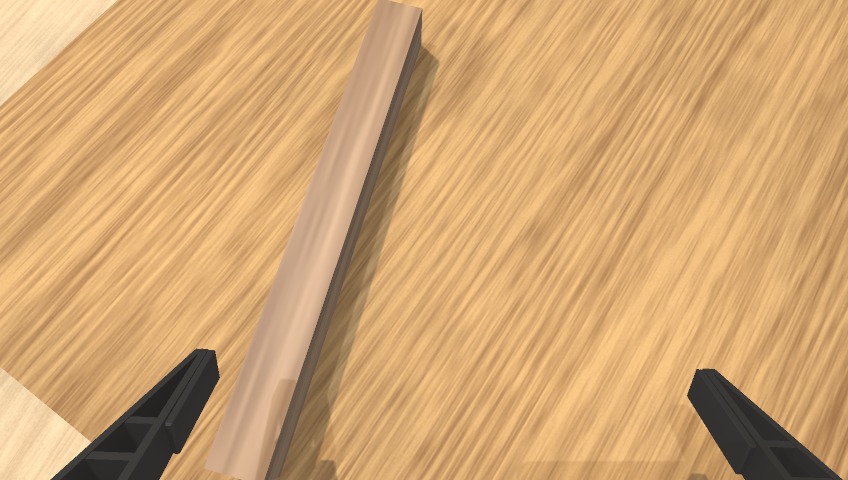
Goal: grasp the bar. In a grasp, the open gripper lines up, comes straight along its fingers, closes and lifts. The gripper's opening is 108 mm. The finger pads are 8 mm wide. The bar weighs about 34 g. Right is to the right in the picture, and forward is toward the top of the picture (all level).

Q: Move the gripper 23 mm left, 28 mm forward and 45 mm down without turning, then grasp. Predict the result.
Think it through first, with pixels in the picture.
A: Open fingertips: [208, 288] and [537, 301]
Their height above the table: 8 mm
Way in: clear.
The fingers overlap it by 21 mm from their tips.
Width at the pads: 17 mm
Once gripped, the pads press on it head-on.
Weight: about 34 g
Center of mass: [334, 214]
The pads can hold that.
Answer: It's held firmly, and lifts cleanly.

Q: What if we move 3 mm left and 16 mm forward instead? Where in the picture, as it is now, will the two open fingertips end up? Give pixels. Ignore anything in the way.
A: [212, 292] and [665, 310]

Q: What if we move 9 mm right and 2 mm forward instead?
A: [259, 354] and [727, 373]
